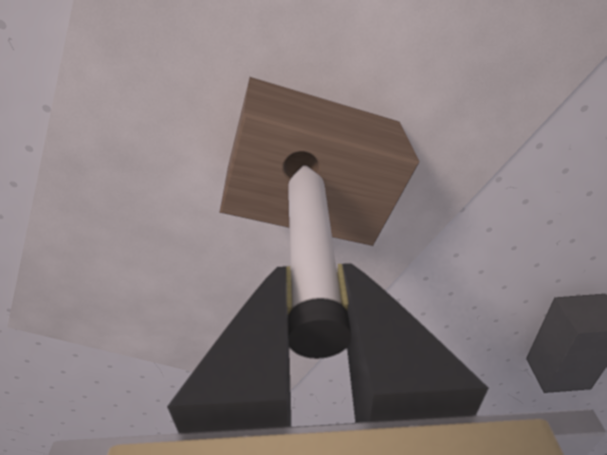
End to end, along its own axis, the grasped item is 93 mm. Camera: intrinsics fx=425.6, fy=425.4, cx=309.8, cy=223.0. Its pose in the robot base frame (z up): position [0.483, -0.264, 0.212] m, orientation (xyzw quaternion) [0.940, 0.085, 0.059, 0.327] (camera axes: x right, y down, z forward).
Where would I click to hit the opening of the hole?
(301, 167)
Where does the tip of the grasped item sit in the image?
(305, 169)
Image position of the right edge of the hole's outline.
(318, 166)
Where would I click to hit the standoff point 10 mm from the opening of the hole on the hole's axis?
(302, 179)
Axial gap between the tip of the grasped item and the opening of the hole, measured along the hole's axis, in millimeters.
1.2 mm
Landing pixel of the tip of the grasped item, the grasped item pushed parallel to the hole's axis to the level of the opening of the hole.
(304, 168)
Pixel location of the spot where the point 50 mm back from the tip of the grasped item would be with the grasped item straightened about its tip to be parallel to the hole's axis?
(311, 241)
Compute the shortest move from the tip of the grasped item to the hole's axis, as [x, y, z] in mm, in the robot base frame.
[-1.7, 0.1, 0.0]
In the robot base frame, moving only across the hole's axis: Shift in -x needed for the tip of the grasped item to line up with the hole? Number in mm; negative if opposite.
1.7
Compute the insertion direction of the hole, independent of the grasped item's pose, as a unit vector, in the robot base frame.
[0.00, 0.00, -1.00]
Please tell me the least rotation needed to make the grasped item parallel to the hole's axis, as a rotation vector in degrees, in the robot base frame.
[0, 0, 0]
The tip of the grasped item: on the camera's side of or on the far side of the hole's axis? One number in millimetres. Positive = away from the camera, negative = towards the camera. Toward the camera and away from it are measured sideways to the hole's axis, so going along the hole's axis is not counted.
0.6
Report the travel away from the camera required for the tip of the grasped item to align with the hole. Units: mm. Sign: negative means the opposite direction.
-0.6
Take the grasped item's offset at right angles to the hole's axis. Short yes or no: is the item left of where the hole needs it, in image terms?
No
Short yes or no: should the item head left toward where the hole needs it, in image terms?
Yes
